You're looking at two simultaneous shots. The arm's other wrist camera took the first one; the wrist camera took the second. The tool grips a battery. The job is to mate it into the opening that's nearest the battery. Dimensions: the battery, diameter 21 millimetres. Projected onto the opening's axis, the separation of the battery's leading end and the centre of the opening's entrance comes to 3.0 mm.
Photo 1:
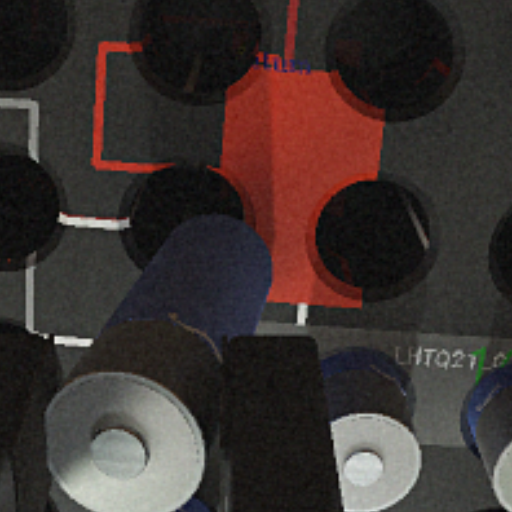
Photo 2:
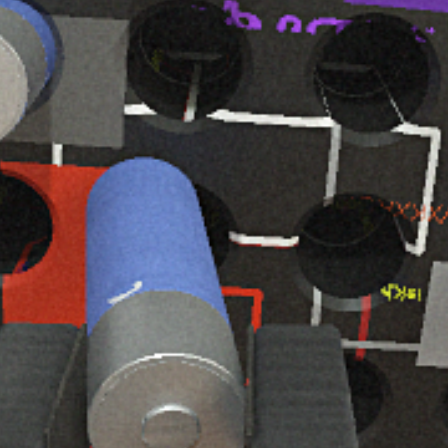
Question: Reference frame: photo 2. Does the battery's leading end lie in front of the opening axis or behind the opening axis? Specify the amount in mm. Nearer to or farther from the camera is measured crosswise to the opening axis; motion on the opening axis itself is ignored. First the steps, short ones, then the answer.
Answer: Photo 2: leading end at (142, 210), opening at (173, 241)
Photo 1: leading end at (216, 268), opening at (186, 223)
Let g be the gap along the axis, d the offset away from photo 2's camera, and s the offset to the right in photo 2
s ≈ -7.0 mm
In photo 2 it looks -5.0 mm out along the axis: 0.4 g + 0.92 d + 0.04 s = -5.0
In photo 1 it looks 7.1 mm out along the axis: 0.31 g - 0.95 d - 0.02 s = 7.1
Solving: g = 2.9 mm, d = -6.4 mm
Answer: In front, 6.4 mm
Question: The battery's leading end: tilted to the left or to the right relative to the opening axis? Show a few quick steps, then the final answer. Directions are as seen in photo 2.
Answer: Leading end at (142, 210)
50 mm back along its center line: (159, 346)
If it were straight, that would be at (111, 339)
The difference has a component of 48.1 px to the right
At about 7.03 px/mm, that's 48.1 / 7.03 = 6.8 mm
Its rear end leans asin(6.8 / 50) = 8° that way, so its leading end points to the left
Answer: Left
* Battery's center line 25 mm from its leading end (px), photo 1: (190, 318)
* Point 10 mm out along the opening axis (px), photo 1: (183, 240)
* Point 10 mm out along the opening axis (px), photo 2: (170, 263)
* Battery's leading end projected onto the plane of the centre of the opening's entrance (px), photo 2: (143, 204)
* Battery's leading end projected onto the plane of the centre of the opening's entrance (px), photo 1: (216, 263)
